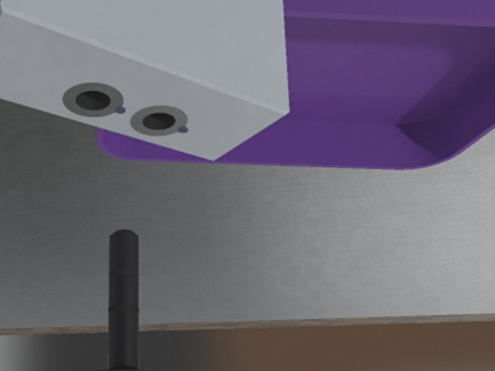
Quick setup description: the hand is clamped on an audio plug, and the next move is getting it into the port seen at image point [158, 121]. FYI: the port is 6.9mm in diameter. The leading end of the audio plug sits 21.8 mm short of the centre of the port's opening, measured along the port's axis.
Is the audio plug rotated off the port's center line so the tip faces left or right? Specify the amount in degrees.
0°
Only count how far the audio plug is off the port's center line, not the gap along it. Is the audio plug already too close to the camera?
No
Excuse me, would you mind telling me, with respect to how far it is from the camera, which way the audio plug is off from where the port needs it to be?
Too far from the camera
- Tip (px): [123, 233]
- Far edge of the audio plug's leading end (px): [124, 236]
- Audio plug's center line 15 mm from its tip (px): [123, 301]
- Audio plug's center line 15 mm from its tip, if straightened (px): [123, 301]
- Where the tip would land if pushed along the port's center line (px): [124, 139]
